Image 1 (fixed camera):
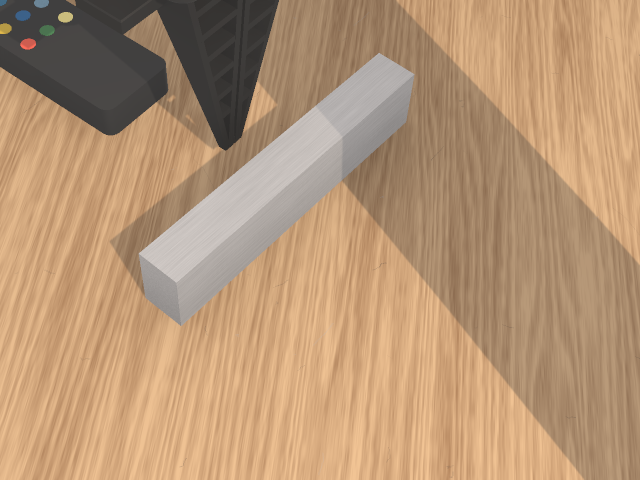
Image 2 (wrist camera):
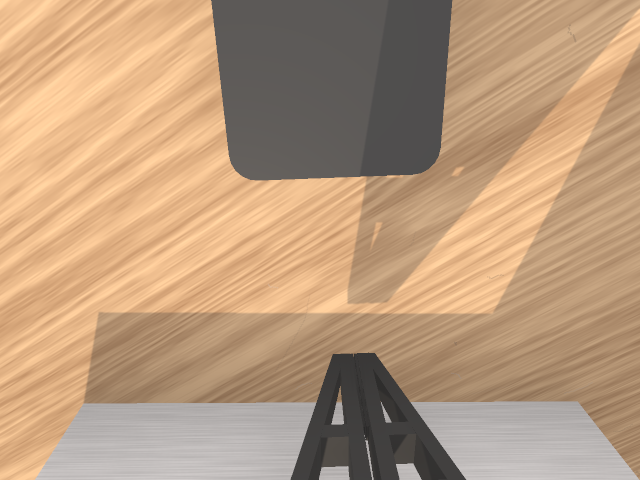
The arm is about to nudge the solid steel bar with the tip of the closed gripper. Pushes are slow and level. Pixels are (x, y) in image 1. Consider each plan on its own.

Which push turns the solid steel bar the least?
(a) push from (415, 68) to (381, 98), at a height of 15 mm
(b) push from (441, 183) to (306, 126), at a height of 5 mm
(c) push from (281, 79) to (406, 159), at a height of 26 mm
(a)
